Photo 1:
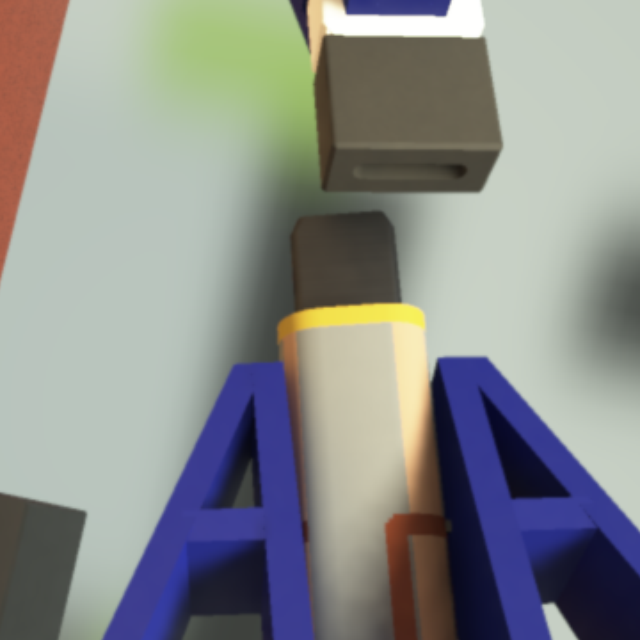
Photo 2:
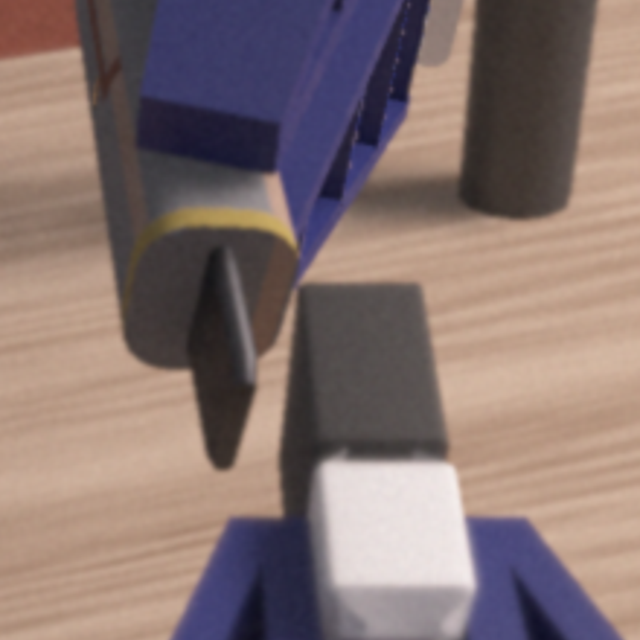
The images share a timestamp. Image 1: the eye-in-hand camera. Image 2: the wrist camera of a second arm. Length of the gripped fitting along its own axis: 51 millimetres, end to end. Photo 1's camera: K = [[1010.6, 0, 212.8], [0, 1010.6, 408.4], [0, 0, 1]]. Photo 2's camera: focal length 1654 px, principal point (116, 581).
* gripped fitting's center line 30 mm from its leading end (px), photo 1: (365, 527)
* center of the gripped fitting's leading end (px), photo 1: (340, 217)
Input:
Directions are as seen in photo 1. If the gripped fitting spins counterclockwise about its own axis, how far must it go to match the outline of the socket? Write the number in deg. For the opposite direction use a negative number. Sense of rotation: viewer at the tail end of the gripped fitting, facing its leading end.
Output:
-8.2
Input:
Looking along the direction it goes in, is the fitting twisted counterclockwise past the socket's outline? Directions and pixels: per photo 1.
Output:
Yes.
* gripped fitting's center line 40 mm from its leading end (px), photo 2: (160, 49)
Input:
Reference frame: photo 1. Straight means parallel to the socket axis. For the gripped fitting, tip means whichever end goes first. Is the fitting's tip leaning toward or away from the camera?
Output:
It's leaning toward the camera.
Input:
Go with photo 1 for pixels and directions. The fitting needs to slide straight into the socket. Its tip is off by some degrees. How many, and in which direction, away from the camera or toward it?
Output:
5.8 degrees, toward the camera.
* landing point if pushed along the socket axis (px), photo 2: (234, 435)
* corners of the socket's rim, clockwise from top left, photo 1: (356, 163), (469, 164), (462, 179), (351, 178)
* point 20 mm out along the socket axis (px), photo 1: (434, 371)
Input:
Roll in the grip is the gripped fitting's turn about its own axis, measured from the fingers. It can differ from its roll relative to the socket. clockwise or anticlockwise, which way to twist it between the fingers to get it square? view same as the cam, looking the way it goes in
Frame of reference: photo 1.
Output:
clockwise
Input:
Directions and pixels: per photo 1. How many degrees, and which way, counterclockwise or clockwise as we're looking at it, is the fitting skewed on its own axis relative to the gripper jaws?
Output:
5.7 degrees counterclockwise
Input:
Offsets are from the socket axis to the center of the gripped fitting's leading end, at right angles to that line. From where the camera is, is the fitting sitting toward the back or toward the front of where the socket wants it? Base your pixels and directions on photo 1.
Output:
back
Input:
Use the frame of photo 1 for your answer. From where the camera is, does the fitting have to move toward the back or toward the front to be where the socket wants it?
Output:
front
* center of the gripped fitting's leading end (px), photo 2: (234, 428)
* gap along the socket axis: 0.6 mm
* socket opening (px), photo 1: (410, 171)
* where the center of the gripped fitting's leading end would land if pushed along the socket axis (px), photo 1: (340, 212)
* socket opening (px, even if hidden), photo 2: (345, 374)
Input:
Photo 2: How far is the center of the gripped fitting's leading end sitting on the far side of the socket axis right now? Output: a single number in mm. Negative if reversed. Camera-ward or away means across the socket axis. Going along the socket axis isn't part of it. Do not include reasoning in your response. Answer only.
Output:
4.4
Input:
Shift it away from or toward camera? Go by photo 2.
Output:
Toward
